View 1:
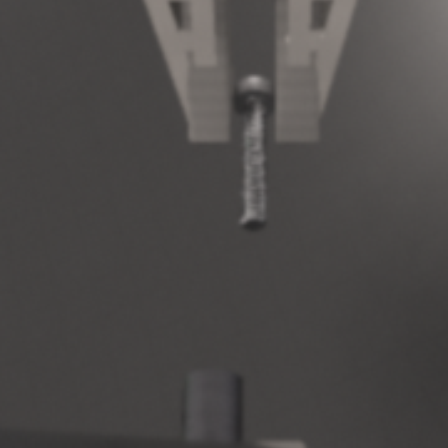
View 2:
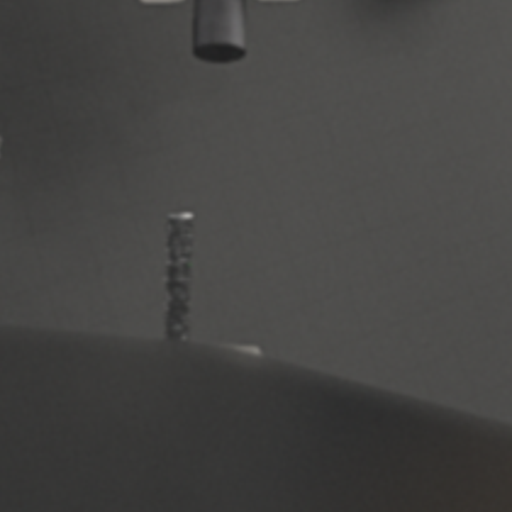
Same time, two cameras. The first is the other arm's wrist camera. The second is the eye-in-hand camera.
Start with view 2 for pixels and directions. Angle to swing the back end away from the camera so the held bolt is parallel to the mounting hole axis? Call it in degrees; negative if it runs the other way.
-3.8
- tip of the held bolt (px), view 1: (253, 224)
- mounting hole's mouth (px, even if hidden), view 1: (213, 380)
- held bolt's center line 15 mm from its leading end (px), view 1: (254, 149)
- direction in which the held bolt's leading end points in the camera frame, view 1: [0.00, 0.79, -0.61]
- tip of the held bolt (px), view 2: (180, 215)
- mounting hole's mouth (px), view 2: (219, 53)
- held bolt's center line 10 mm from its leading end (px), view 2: (178, 290)
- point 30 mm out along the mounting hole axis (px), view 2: (218, 256)
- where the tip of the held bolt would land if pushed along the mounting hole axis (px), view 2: (183, 52)
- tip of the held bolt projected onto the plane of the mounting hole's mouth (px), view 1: (252, 379)
